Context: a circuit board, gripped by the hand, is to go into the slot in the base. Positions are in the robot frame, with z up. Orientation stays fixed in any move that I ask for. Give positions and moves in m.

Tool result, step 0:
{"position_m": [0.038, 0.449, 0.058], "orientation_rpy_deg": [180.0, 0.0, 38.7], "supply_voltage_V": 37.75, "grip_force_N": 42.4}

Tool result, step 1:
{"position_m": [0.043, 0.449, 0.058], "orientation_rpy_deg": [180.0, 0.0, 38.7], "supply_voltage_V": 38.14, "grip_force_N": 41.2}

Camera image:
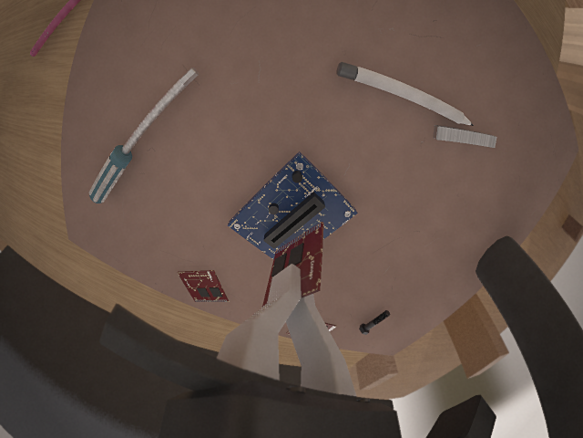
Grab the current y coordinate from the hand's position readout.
0.449

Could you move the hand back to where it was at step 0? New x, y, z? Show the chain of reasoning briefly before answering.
Now at [0.043, 0.449, 0.058]
Move by [-0.005, 0.000, 0.000]
x: 0.043 - 0.005 = 0.038
y: 0.449 + 0.000 = 0.449
z: 0.058 + 0.000 = 0.058
So: [0.038, 0.449, 0.058]

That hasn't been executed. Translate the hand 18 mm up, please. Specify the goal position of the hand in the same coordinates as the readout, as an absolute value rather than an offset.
[0.043, 0.449, 0.076]
